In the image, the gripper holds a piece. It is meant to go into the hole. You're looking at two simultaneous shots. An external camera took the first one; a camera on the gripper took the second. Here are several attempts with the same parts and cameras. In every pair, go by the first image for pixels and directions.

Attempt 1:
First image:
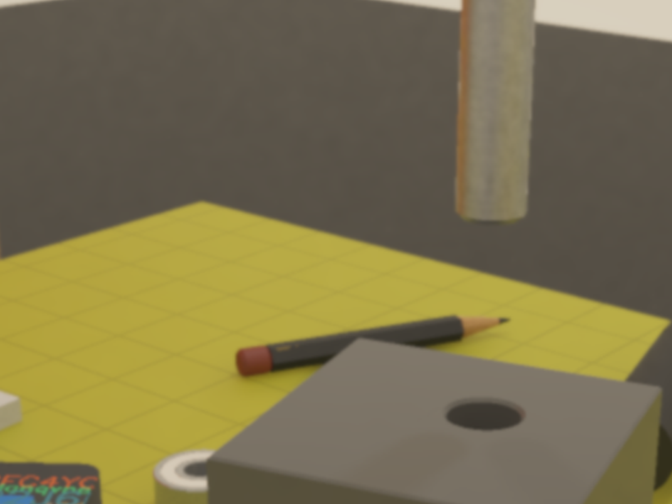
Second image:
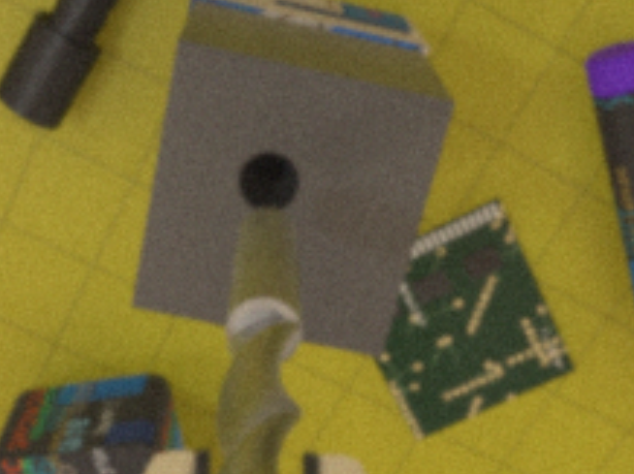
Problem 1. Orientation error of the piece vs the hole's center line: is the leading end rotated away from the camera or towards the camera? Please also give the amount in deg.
0°

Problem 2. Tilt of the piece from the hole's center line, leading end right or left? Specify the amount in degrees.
0°

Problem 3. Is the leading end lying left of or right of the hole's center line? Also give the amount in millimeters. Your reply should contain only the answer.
0.0 mm

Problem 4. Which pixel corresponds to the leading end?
(490, 217)

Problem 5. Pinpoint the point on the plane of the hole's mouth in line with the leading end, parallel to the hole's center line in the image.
(483, 413)

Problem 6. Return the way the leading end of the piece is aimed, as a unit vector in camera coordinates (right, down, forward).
[-0.03, 0.91, 0.40]

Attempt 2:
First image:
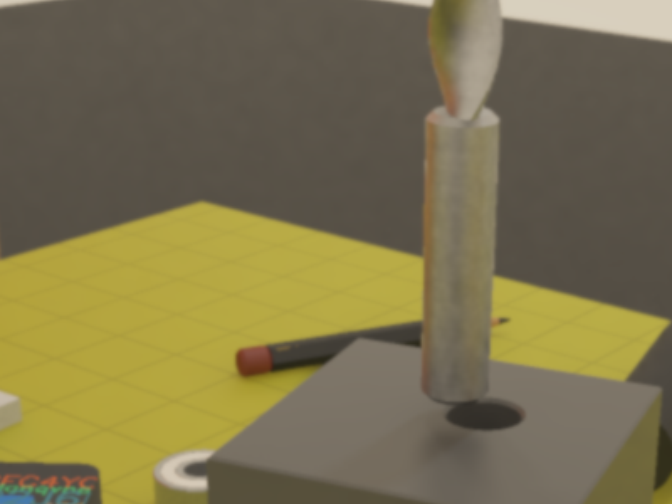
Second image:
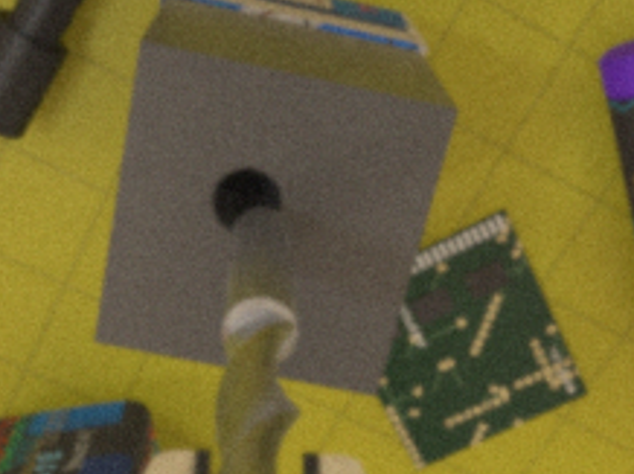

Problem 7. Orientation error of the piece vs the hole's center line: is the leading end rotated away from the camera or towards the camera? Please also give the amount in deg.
0°

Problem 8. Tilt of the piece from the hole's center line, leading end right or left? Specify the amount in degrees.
0°

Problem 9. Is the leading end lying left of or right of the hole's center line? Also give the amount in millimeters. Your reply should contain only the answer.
left, 4.0 mm

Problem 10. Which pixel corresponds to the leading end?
(454, 394)

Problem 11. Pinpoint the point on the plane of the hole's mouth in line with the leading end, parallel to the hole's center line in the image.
(454, 417)

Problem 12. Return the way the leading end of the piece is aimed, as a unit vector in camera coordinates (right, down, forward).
[-0.03, 0.91, 0.41]
